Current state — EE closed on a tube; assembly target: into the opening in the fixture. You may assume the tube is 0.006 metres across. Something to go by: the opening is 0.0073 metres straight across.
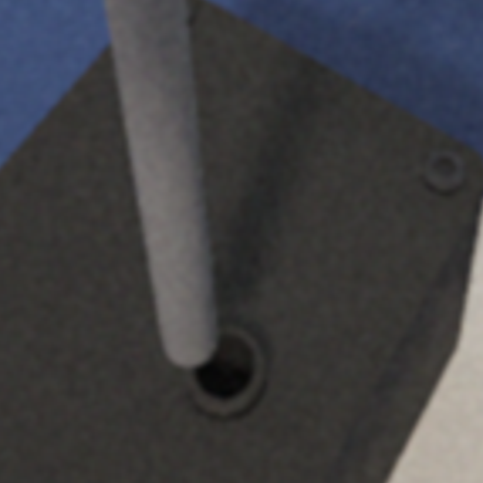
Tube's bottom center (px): [190, 336]
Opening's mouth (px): [224, 365]
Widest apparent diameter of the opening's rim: 67 px
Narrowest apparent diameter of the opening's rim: 61 px
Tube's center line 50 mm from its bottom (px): [156, 85]
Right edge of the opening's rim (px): [255, 358]
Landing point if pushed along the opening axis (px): [198, 382]
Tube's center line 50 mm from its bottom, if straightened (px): [144, 83]

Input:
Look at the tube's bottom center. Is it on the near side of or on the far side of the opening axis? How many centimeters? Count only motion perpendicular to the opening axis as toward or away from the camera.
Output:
Near side, 0.11 cm

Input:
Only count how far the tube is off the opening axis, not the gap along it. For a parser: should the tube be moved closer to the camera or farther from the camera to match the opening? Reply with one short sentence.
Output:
It should be moved farther from the camera.

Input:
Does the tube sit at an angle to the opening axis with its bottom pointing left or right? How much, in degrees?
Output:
Left, 1°
